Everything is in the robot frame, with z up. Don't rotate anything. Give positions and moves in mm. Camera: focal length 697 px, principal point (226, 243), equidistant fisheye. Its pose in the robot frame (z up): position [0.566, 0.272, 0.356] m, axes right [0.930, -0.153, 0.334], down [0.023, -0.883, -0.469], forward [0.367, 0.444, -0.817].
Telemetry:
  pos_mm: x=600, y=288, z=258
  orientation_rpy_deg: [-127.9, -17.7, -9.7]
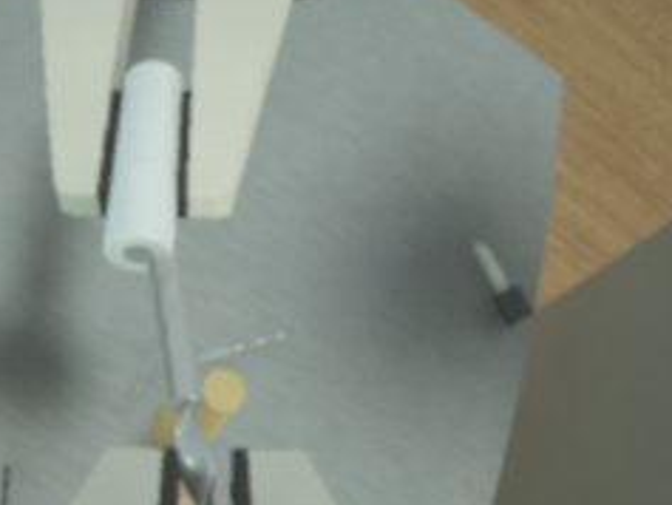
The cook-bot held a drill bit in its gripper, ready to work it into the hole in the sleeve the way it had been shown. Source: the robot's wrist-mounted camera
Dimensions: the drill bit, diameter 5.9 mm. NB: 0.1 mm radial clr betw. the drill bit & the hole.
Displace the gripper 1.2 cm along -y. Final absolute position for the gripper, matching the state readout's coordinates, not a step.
x=600, y=276, z=258

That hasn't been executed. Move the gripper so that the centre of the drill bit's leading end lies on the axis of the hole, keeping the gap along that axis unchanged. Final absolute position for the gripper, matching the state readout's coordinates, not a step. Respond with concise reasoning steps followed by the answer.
Now at x=600, y=288, z=258
Move by x=-4, y=1, z=-3
x: 600 - 4 = 596
y: 288 + 1 = 289
z: 258 - 3 = 255
=> x=596, y=289, z=255
